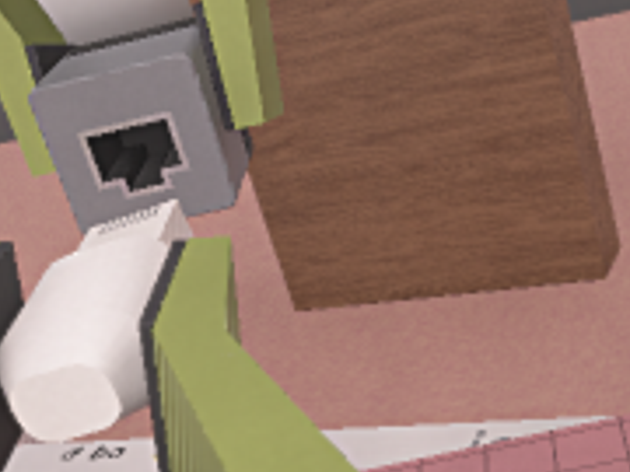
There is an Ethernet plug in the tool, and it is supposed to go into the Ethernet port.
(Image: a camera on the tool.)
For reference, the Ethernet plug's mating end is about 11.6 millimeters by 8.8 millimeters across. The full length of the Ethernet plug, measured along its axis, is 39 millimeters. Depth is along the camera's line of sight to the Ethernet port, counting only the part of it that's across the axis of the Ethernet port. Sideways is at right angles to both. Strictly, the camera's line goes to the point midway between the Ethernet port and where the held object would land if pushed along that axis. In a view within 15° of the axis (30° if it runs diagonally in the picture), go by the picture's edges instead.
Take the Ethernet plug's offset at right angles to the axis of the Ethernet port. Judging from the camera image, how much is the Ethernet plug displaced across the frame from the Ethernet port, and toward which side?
6 mm toward the right
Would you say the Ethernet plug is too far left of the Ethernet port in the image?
No
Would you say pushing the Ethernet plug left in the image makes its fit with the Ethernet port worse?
No
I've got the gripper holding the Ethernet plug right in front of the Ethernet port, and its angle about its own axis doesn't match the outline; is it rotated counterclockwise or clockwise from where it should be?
It's rotated 6° counterclockwise from where it should be.
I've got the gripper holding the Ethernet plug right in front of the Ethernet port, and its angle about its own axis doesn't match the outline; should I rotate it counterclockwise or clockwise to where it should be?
Rotate it 6° clockwise.
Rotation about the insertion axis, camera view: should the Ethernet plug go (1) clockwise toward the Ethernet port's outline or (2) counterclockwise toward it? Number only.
1
